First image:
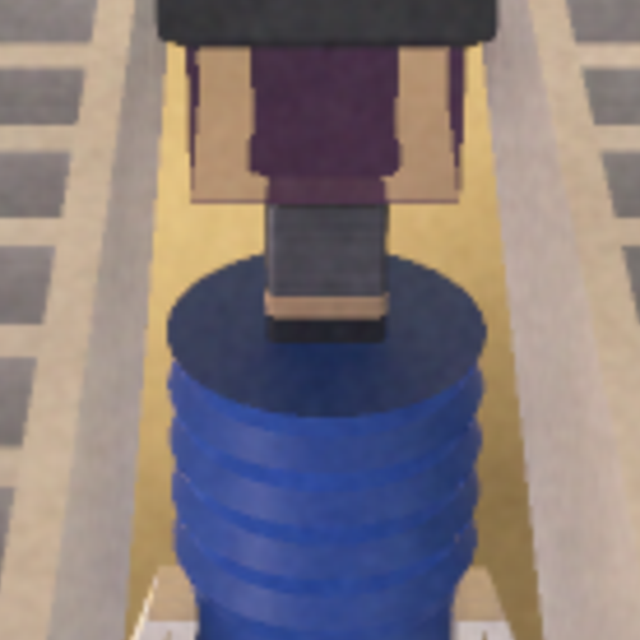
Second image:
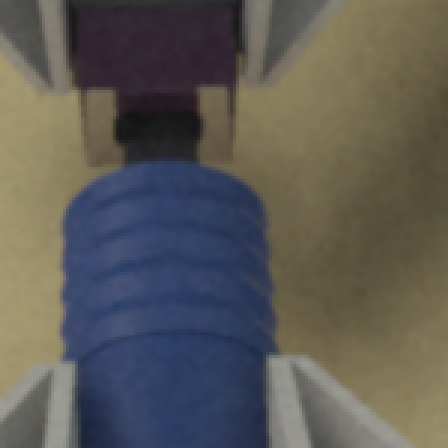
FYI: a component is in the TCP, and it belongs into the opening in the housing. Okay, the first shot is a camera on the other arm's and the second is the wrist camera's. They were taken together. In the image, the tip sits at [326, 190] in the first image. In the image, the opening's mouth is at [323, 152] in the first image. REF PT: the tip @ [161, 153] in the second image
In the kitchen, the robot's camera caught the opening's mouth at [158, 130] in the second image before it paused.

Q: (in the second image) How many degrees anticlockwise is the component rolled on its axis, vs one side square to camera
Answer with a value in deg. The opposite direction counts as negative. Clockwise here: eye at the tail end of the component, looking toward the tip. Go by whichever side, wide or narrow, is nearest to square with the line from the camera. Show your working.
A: Across its tip, its midline runs from [124, 154] to [198, 152]
Square to the camera, that would run from [124, 155] to [198, 151]
So it's rolled about 1° clockwise
Answer: -1
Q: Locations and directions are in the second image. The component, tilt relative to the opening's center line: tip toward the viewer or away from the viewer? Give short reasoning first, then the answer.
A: Tip at [161, 153]
30 mm back along its center line: [171, 395]
If it were straight, that would be at [171, 407]
The difference has a component of 10.9 px toward the viewer
At about 5.02 px/mm, that's 10.9 / 5.02 = 2.2 mm
Its tail end leans asin(2.2 / 30) = 4° that way, so its tip points away from the viewer
Answer: away
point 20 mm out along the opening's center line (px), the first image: [322, 402]
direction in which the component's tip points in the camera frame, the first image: [0.00, -0.91, -0.42]
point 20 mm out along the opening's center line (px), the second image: [164, 290]
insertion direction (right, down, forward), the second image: [-0.03, -0.91, 0.42]
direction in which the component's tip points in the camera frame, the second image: [-0.03, -0.87, 0.48]
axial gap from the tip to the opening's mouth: 3.0 mm
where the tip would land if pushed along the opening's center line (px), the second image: [160, 130]
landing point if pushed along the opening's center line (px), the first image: [327, 151]
